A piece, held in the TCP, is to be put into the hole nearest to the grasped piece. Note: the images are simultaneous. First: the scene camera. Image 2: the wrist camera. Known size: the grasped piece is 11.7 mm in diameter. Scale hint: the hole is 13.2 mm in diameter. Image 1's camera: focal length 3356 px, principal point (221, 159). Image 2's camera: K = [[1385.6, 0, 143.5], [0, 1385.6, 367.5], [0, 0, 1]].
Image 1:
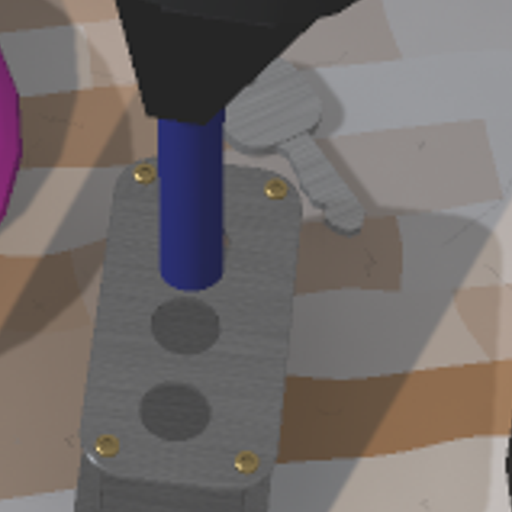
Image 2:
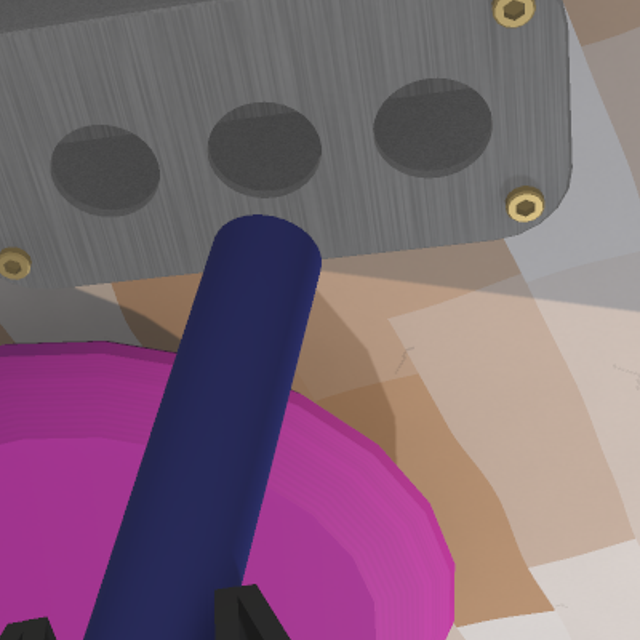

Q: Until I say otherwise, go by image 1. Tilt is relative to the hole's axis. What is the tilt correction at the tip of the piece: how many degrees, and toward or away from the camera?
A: 9.9° away from the camera
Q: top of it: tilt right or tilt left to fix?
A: right
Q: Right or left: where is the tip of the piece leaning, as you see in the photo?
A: right
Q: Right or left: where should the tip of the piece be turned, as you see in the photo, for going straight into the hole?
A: left
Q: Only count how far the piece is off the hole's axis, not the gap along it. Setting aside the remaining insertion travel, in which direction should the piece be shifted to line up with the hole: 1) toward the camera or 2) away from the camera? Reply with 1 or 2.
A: 2
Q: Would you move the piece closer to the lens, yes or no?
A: No
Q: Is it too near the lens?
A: Yes
